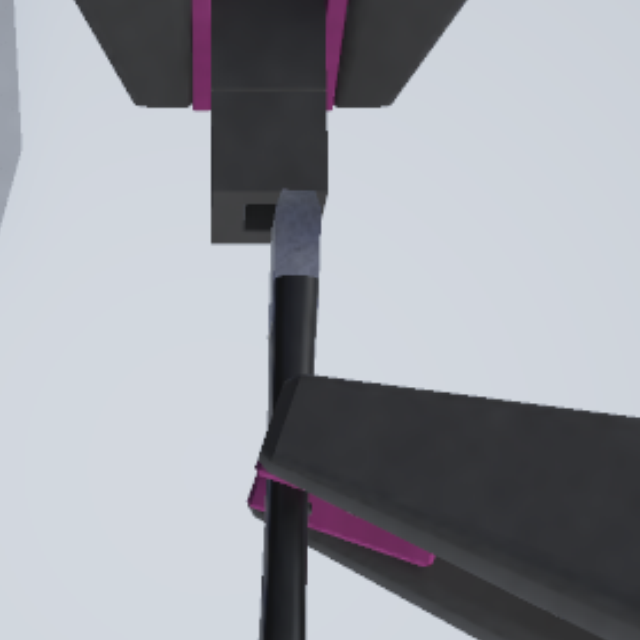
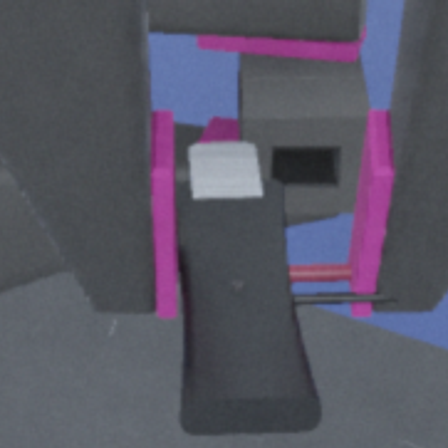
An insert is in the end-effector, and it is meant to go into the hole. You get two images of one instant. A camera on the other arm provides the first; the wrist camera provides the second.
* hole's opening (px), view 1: (266, 219)
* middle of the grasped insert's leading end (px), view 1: (296, 200)
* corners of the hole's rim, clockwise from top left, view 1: (246, 204), (290, 204), (285, 232), (244, 232)
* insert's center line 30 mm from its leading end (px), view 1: (283, 576)
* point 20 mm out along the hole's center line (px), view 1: (268, 445)
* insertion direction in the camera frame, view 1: [0.00, -0.98, 0.17]
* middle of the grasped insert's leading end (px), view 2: (220, 155)
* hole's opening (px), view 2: (305, 167)
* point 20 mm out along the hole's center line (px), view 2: (317, 273)
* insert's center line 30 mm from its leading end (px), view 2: (242, 340)
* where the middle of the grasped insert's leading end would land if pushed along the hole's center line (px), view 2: (220, 147)
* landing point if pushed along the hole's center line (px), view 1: (296, 180)

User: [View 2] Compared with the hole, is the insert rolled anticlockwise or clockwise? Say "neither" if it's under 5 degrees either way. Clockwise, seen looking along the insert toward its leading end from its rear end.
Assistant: neither

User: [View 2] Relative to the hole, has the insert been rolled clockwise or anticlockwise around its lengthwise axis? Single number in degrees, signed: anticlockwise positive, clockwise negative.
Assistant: 0

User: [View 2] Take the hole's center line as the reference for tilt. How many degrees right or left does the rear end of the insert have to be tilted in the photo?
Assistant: 3° left.

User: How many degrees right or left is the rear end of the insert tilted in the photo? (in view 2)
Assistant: 3° right.

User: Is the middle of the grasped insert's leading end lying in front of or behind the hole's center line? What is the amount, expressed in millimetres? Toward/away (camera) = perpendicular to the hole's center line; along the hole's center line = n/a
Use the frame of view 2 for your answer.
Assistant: in front, 3 mm

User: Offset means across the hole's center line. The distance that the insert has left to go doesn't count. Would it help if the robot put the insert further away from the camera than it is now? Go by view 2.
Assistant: Yes

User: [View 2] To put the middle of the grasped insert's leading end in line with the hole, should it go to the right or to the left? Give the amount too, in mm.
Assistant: right, 8 mm

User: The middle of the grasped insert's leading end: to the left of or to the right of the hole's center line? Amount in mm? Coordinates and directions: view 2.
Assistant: left, 8 mm

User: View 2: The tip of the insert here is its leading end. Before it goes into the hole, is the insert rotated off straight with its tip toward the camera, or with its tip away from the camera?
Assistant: It's rotated with its tip toward the camera.

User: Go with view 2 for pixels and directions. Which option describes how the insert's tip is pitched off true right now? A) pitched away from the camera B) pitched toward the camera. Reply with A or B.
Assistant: B
